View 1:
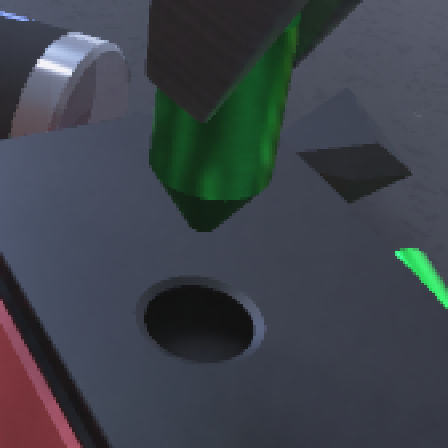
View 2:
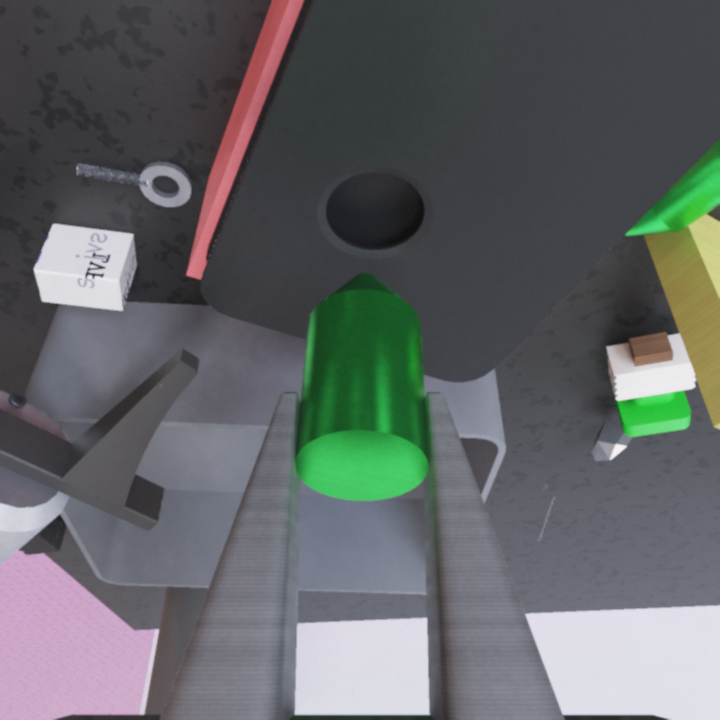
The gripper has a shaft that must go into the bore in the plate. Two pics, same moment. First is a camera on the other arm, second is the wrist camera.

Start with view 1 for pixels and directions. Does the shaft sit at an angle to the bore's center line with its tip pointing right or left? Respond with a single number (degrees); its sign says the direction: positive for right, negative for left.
1
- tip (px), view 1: (202, 223)
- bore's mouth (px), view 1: (200, 319)
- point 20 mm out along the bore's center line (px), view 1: (215, 243)
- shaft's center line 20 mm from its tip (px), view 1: (215, 134)
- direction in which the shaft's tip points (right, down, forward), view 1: [0.00, 0.70, 0.71]
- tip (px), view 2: (365, 282)
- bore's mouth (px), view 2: (375, 216)
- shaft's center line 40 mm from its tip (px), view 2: (361, 442)
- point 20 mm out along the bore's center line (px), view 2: (375, 275)
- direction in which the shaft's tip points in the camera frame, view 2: [0.02, -0.76, 0.65]
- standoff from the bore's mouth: 24.6 mm
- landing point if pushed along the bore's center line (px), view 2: (365, 207)
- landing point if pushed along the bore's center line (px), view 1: (184, 318)
